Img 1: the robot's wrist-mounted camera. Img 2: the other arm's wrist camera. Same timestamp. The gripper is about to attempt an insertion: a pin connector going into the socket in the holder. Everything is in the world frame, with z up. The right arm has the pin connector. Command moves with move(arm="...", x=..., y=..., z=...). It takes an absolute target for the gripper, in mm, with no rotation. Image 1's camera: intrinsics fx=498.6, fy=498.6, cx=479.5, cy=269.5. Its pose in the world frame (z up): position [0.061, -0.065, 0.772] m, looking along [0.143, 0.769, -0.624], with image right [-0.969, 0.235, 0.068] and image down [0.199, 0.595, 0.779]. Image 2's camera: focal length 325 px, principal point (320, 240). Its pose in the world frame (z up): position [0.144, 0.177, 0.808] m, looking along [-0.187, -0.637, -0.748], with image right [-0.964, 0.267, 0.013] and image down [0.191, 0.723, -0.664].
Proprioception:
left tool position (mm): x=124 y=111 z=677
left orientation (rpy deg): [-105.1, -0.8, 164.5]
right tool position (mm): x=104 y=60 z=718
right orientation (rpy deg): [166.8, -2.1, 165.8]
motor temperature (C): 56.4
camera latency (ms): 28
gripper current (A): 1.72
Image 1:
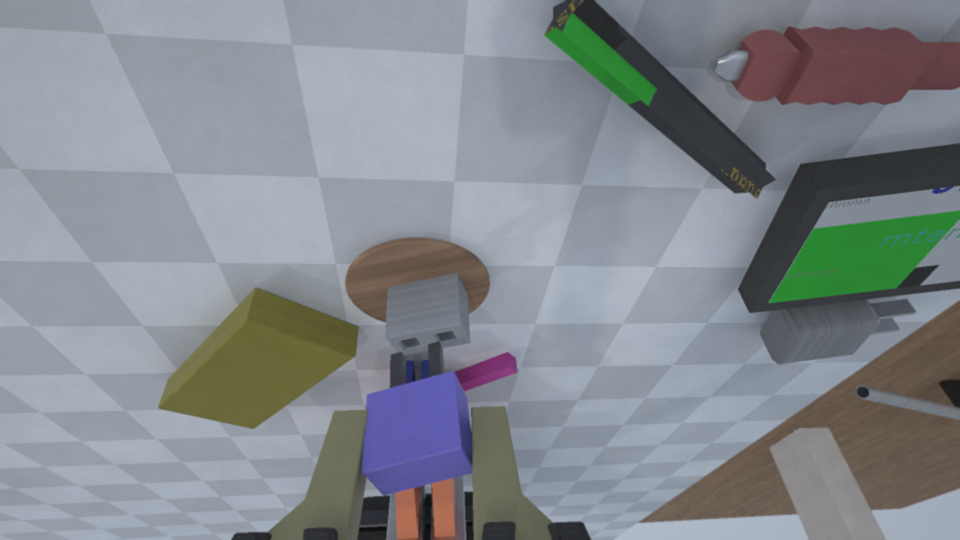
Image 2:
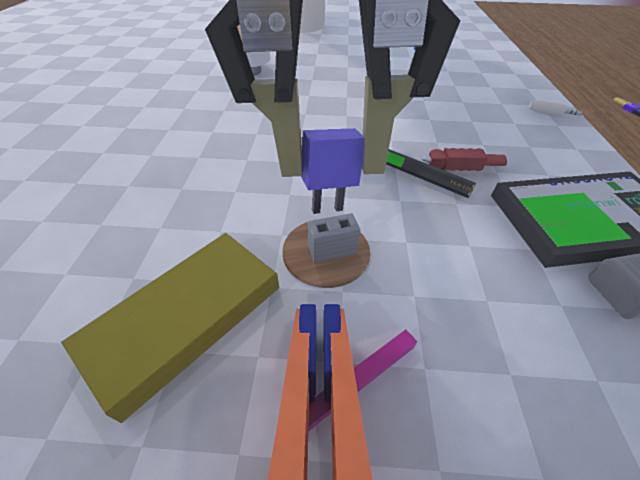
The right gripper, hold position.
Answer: move(arm="right", x=104, y=60, z=718)
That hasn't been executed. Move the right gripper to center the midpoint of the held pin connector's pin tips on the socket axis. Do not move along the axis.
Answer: move(arm="right", x=102, y=65, z=718)
